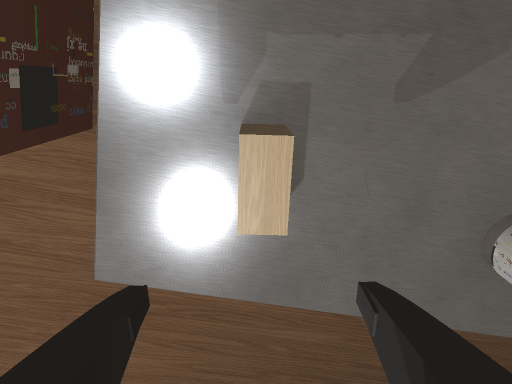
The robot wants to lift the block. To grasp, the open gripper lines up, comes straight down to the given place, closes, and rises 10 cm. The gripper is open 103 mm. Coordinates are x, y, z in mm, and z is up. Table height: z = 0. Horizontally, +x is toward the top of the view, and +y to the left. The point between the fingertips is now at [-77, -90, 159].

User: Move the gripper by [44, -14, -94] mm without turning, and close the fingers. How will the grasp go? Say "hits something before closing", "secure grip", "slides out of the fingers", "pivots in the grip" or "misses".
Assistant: misses

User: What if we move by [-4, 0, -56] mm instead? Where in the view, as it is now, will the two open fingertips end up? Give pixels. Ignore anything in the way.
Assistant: [174, 247] and [330, 245]

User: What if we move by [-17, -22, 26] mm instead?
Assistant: [185, 363] and [420, 359]

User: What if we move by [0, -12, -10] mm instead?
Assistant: [176, 283] and [373, 280]

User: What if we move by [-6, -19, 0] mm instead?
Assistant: [188, 305] and [393, 301]
